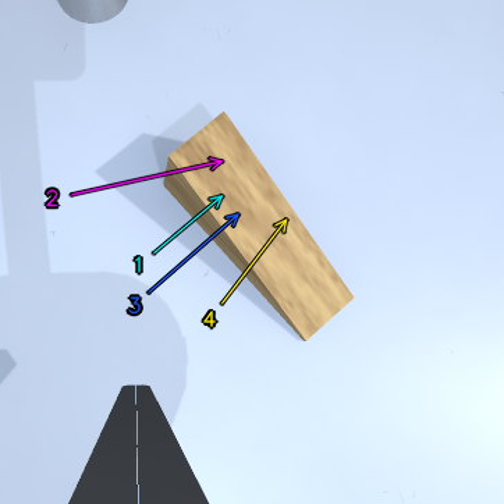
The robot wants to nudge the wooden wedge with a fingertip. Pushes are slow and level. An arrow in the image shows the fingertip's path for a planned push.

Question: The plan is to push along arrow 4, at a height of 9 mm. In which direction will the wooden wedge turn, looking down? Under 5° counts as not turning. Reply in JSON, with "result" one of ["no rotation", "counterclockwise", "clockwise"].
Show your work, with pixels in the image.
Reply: The push goes from [221, 303] to [286, 220].
In the image, it goes mostly up.
The center of mass is at [241, 212].
The push's line passes right of the center of mass.
Pushing up, right of the center of mass, turns it counterclockwise.
Answer: {"result": "counterclockwise"}
